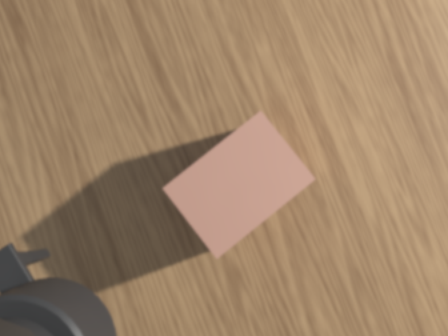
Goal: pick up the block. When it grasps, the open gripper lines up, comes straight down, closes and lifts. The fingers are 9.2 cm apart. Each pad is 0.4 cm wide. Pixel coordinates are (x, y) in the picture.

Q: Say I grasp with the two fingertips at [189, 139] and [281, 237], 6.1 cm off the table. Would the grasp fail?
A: No.
